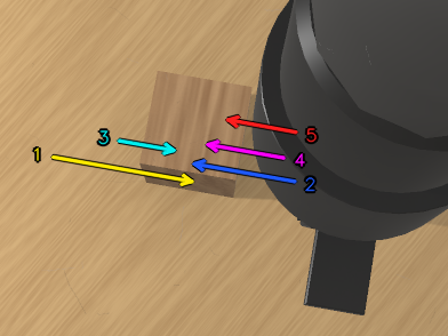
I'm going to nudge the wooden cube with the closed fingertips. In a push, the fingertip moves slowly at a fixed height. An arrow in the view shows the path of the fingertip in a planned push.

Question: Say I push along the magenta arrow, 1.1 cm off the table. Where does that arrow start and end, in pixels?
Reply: From (283, 157) to (208, 144)

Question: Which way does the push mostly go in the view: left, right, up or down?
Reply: left

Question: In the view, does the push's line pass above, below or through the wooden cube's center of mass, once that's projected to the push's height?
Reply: Through it

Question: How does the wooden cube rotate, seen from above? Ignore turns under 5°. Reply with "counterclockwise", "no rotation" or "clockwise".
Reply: no rotation
